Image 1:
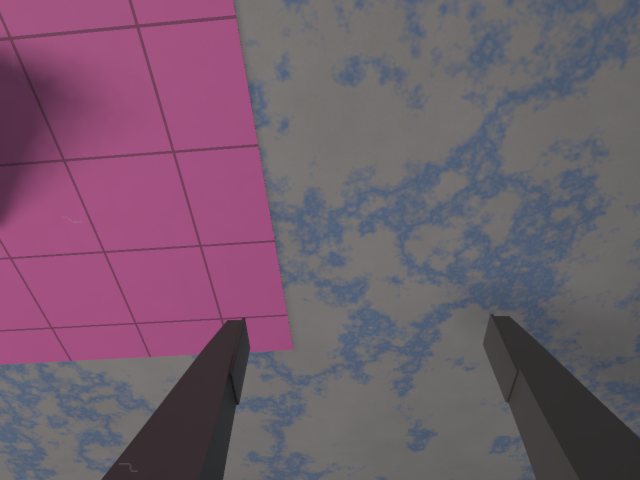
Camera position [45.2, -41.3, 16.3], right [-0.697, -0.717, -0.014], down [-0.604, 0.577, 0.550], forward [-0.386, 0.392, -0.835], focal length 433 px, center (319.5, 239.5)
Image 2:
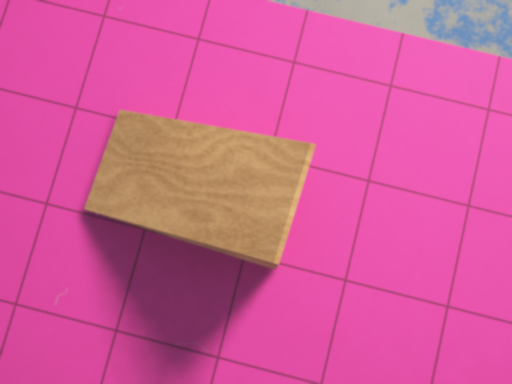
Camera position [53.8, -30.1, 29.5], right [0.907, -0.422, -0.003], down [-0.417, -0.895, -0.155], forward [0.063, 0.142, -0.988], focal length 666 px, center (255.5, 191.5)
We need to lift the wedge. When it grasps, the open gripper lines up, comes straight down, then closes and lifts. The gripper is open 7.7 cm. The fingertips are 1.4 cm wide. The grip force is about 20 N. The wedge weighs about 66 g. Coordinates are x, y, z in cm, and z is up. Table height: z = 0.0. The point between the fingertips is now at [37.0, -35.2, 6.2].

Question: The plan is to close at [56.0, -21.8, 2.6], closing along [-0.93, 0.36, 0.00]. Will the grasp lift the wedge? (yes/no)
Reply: no
